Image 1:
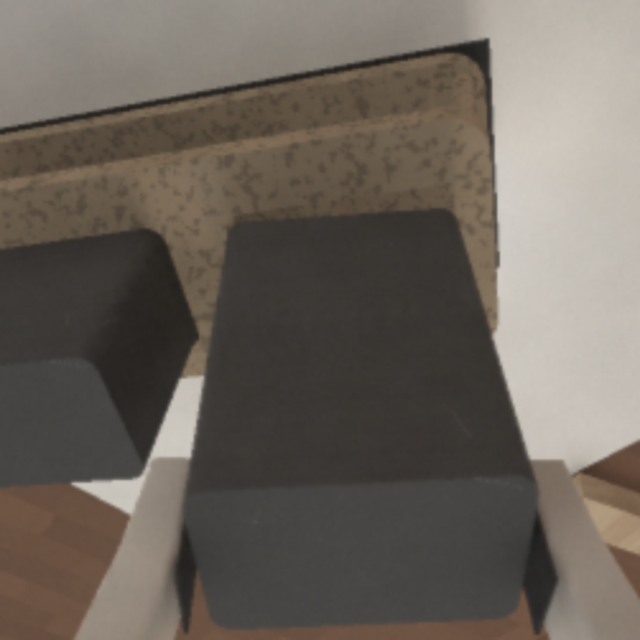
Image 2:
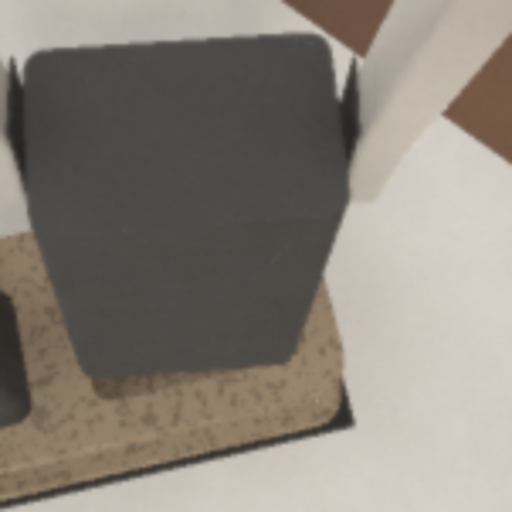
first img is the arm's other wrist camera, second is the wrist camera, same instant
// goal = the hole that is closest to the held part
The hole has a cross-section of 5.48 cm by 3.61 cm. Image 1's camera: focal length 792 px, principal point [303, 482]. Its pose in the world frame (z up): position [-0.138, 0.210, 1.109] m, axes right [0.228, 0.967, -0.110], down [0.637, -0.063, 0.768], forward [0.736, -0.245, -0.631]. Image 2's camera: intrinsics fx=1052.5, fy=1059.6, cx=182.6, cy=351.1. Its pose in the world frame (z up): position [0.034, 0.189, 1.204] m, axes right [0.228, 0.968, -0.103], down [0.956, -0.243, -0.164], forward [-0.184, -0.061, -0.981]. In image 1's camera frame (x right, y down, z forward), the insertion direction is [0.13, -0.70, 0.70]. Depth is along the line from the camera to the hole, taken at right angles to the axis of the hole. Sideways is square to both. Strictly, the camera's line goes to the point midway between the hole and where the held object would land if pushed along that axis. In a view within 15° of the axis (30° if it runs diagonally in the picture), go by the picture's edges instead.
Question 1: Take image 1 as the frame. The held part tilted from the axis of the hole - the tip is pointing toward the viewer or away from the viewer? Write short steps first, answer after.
Tip at [343, 283]
50 mm back along its center line: [351, 411]
If it were straight, that would be at [320, 415]
The difference has a component of 8.5 px toward the viewer
At about 3.87 px/mm, that's 8.5 / 3.87 = 2.2 mm
Its back end leans asin(2.2 / 50) = 3° that way, so its tip points away from the viewer
Final answer: Away

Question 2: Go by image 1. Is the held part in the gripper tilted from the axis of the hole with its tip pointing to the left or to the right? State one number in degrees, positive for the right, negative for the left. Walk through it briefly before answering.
Tip at [343, 283]
50 mm back along its center line: [351, 411]
If it were straight, that would be at [320, 415]
The difference has a component of 30.2 px to the right
At about 5.08 px/mm, that's 30.2 / 5.08 = 5.9 mm
Its back end leans asin(5.9 / 50) = 7° that way, so its tip points to the left
Final answer: -7

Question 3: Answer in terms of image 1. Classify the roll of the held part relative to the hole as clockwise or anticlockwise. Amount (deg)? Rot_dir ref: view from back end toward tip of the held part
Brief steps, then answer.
Across its tip, its midline runs from [234, 289] to [454, 275]
Matched to the hole, that would run from [237, 302] to [454, 262]
So it's rolled about 8° clockwise
Final answer: Clockwise, 8 deg

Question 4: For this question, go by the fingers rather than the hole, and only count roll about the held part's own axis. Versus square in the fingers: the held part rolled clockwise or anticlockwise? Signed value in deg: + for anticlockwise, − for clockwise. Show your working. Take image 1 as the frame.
Across its tip, its midline runs from [234, 289] to [454, 275]
Square in the fingers, that would run from [234, 282] to [454, 283]
So it's rolled about 4° anticlockwise
Final answer: +4

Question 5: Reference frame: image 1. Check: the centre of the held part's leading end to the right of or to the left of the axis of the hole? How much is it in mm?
0.0 mm

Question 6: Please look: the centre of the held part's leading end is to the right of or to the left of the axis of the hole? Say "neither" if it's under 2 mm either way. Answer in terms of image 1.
neither
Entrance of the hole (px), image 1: [346, 269]
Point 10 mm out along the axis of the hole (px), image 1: [342, 291]
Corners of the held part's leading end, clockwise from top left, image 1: [224, 223], [459, 206], [451, 336], [243, 349]
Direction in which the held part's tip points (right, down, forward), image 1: [0.01, -0.69, 0.72]
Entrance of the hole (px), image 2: [186, 312]
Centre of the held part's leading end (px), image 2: [183, 304]
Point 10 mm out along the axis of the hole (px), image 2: [181, 300]
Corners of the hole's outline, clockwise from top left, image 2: [70, 272], [275, 222], [309, 354], [95, 405]
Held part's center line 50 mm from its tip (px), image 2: [183, 223]
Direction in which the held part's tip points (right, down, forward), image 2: [0.00, 0.28, 0.96]
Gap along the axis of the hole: 6.4 mm
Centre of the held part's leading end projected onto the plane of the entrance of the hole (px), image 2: [186, 312]
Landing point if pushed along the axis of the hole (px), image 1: [346, 269]

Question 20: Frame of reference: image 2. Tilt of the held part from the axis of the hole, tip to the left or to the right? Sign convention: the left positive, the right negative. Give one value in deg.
+7

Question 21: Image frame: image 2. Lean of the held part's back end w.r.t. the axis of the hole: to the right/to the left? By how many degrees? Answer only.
Right, 7 deg
